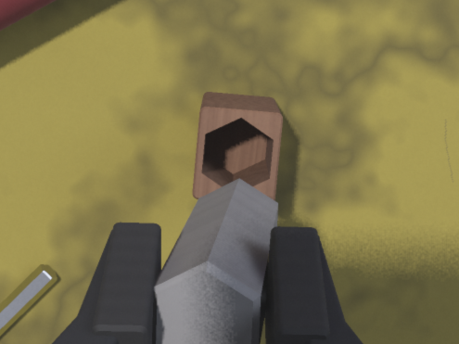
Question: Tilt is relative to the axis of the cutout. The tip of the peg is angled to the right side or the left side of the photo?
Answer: It is angled to the right side.
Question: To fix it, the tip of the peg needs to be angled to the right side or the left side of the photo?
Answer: It needs to be angled to the left side.
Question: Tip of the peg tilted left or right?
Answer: Right
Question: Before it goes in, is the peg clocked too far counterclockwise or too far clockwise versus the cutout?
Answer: counterclockwise
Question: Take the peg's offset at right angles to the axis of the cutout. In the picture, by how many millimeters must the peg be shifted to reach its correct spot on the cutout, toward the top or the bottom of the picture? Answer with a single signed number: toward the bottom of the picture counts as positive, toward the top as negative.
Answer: -5.9 mm
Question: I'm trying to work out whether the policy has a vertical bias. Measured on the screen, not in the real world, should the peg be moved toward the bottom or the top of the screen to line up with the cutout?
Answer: Top
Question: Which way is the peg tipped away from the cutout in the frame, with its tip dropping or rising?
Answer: rising
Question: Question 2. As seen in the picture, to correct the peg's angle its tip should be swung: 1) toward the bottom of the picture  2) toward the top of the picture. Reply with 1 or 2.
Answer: 1
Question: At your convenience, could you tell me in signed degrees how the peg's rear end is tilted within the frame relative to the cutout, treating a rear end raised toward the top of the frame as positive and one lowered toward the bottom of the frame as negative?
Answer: -2°
